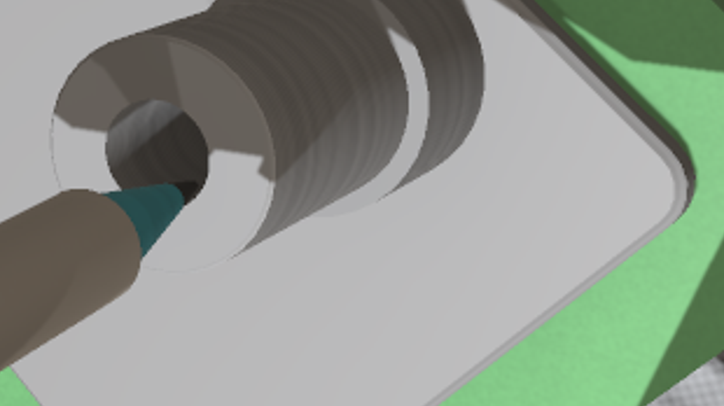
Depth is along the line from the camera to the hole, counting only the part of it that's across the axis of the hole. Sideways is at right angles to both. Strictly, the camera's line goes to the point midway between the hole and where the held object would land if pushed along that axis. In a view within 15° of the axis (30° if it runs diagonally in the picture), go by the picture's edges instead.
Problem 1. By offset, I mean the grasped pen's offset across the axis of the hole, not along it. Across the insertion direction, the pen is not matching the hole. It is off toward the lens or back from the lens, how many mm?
Toward the lens, 2.1 mm.
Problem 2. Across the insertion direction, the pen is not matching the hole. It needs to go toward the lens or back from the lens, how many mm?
Back from the lens, 2.1 mm.
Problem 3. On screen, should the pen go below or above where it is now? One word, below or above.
above
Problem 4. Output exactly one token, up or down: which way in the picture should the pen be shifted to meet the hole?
up
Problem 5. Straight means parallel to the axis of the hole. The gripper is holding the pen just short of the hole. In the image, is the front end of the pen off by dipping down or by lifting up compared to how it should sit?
up
